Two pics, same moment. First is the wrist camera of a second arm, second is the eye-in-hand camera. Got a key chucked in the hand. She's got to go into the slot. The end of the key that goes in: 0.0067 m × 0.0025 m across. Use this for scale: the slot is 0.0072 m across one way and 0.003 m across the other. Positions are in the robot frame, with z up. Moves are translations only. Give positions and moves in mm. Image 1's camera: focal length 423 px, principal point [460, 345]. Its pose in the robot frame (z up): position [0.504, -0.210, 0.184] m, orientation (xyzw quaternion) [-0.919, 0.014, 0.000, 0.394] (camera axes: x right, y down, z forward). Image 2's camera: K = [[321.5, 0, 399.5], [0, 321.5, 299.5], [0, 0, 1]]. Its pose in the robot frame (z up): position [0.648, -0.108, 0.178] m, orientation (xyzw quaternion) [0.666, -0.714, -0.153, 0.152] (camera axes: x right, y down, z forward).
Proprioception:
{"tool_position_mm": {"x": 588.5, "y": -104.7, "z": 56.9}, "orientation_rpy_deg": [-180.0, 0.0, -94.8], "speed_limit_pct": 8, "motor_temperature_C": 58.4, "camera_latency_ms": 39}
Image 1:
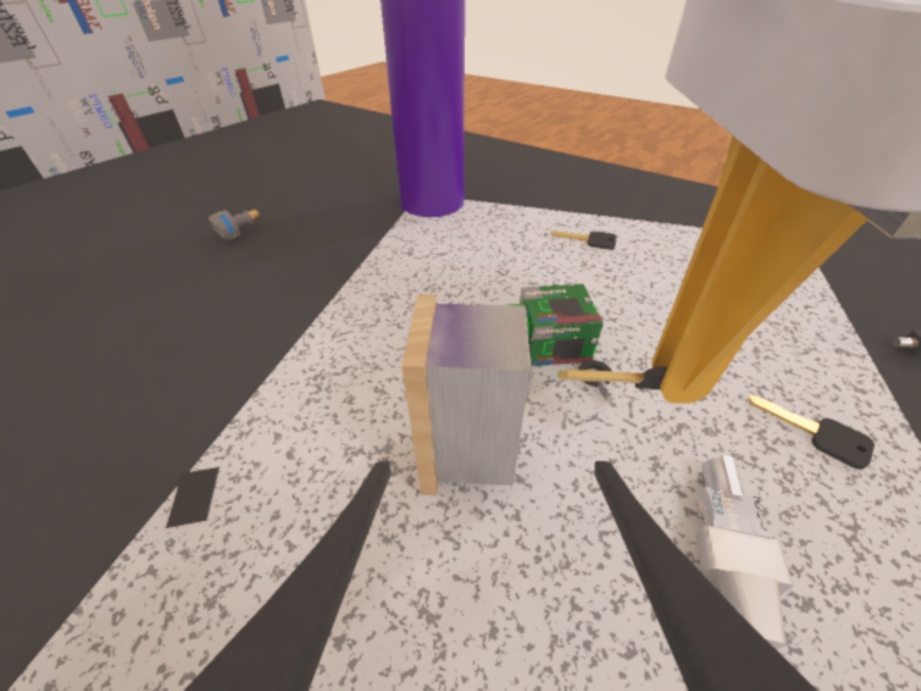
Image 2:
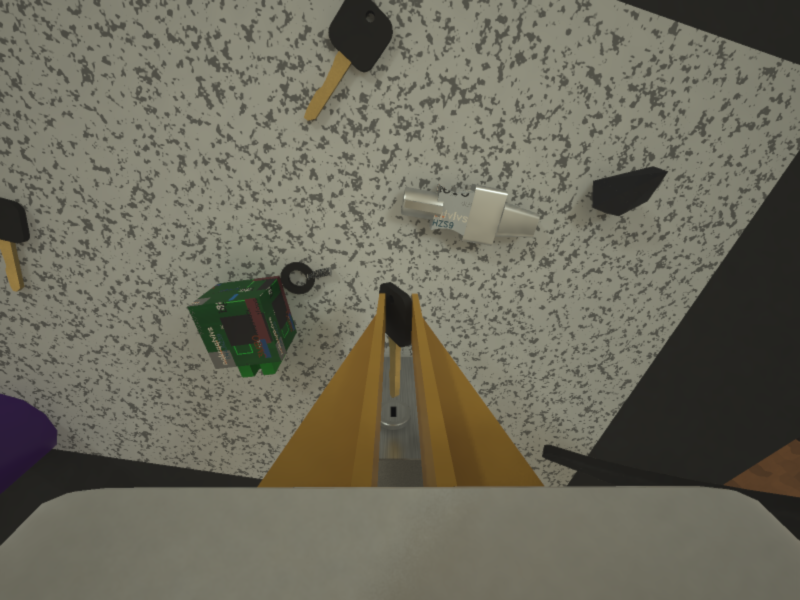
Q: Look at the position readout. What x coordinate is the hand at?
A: 588.5 mm

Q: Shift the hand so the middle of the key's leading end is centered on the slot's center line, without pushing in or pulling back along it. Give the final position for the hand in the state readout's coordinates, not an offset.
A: {"x": 588.5, "y": -104.7, "z": 55.2}

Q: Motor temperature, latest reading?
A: 58.4 C
